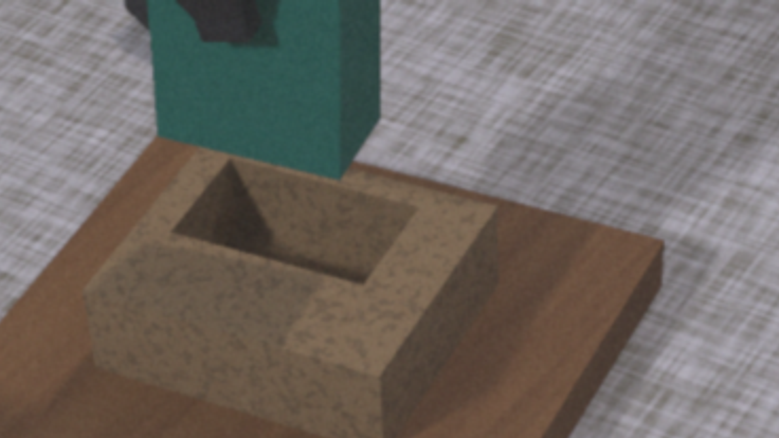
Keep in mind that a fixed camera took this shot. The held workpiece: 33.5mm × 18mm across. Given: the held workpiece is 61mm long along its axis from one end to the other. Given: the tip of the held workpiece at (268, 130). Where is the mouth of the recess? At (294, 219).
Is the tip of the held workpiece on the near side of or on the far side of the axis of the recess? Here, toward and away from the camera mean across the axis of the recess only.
Near side
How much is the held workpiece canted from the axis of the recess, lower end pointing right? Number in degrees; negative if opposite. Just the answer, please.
-3
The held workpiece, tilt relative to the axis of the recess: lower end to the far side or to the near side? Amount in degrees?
Near side, 1°
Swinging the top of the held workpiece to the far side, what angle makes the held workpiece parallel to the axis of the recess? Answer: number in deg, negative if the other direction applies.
-1
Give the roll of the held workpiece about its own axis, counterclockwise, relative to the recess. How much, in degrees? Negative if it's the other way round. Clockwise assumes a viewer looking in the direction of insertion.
4
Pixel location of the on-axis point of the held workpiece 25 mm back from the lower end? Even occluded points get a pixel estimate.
(265, 4)
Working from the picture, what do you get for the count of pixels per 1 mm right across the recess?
5.6
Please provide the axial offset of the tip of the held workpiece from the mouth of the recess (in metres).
0.0225 m
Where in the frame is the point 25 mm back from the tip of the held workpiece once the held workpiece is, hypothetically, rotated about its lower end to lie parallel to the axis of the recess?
(256, 6)
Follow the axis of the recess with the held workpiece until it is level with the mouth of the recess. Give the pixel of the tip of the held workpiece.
(278, 233)
